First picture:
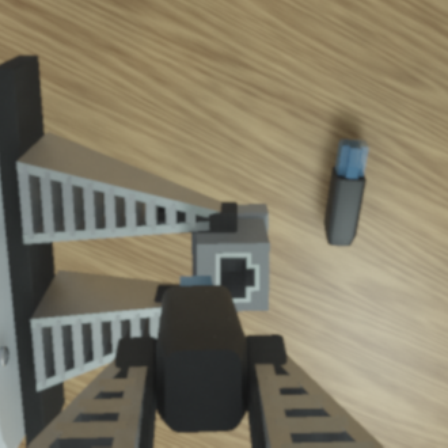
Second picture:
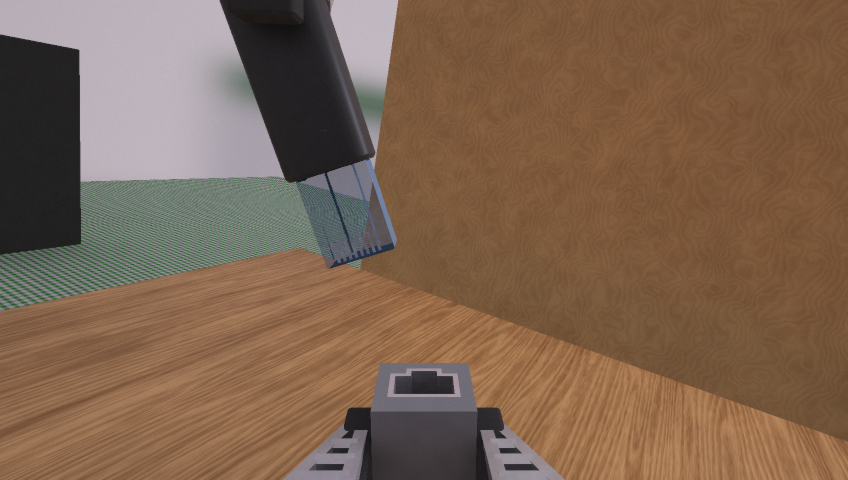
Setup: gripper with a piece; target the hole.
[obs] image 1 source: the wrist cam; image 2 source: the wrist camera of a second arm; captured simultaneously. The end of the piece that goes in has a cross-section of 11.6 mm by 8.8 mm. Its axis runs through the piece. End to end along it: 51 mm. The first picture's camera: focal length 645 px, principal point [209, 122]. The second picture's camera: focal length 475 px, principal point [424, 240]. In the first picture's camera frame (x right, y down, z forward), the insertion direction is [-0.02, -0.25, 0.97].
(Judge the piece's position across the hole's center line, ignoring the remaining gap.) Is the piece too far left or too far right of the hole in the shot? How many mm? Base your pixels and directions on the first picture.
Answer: Left, 9 mm
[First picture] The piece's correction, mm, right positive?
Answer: 9 mm
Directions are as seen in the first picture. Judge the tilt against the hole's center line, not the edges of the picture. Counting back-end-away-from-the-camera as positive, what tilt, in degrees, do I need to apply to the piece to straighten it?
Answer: 17 degrees
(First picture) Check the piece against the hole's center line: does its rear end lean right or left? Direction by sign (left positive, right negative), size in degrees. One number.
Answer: -2
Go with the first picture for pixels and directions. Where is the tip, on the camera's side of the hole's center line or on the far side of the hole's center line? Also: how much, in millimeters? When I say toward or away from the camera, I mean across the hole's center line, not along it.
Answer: 11 mm to the camera's side
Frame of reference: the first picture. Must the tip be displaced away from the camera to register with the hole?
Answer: Yes
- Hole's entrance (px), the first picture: [233, 278]
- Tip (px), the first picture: [195, 303]
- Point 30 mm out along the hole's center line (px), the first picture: [241, 345]
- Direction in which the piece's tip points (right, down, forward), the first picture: [-0.04, 0.05, 1.00]
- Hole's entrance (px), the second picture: [424, 384]
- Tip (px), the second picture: [363, 254]
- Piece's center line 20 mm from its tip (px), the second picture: [323, 139]
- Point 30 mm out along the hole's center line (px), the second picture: [424, 240]
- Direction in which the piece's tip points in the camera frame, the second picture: [0.30, 0.94, 0.18]
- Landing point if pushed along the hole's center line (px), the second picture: [368, 411]
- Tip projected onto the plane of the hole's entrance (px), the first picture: [195, 242]
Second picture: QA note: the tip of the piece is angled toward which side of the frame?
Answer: Right
